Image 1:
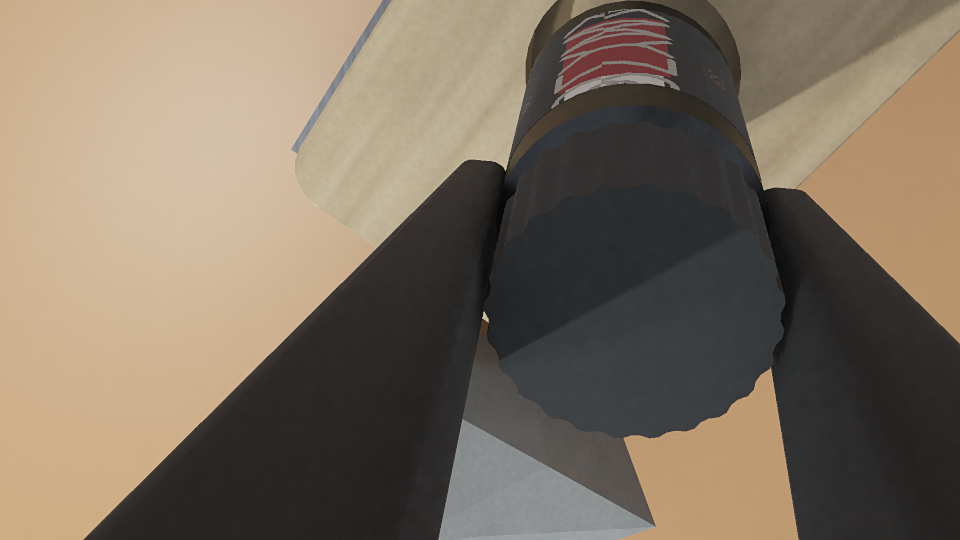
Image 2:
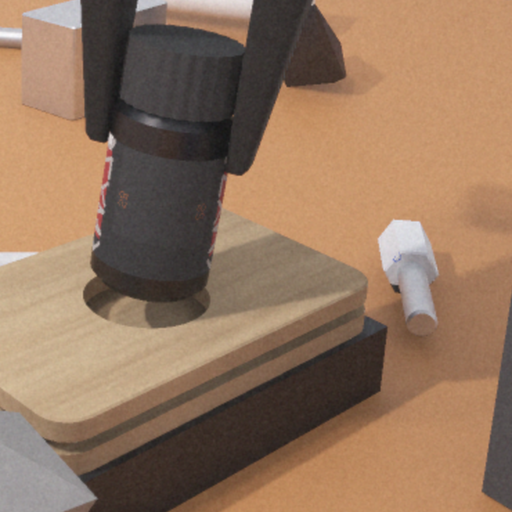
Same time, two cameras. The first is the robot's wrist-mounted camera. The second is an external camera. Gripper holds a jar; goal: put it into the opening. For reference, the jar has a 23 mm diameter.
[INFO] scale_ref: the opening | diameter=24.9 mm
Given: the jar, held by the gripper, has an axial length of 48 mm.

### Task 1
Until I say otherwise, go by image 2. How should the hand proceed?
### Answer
Swing the jar's back end 6 deg to the left and 3 deg nearer to the camera, pivoting on its leading end. Move the jar 1 mm further from the camera. Then guide it straight in.
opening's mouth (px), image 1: (630, 78)
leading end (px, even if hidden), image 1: (628, 97)
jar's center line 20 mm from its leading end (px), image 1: (629, 167)
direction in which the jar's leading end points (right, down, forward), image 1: [0.12, -0.48, 0.87]
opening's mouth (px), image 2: (146, 295)
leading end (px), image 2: (147, 279)
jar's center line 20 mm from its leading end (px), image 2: (163, 183)
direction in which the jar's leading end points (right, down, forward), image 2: [-0.14, 0.95, 0.27]
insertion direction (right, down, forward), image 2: [-0.03, 0.95, 0.32]
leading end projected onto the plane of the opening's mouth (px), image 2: (146, 297)
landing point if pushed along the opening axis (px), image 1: (631, 83)
